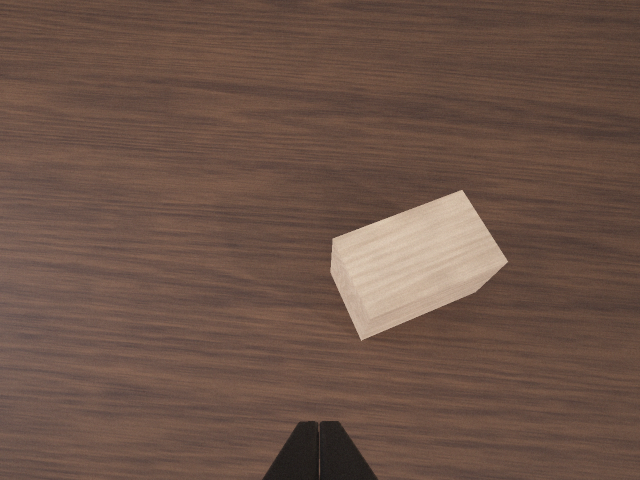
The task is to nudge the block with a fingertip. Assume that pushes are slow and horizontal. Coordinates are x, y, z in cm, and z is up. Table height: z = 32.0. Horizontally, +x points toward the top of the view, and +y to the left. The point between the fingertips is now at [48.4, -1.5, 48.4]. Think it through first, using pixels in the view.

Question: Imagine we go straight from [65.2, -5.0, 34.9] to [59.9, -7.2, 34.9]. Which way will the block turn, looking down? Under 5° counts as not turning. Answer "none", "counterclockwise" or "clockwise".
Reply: Center of mass: [410, 267]
Path: [365, 191] to [399, 256]
Looking along the push, its line passes 0.2 cm right of the center of mass.
That leaves almost no lever to turn it.
Answer: none
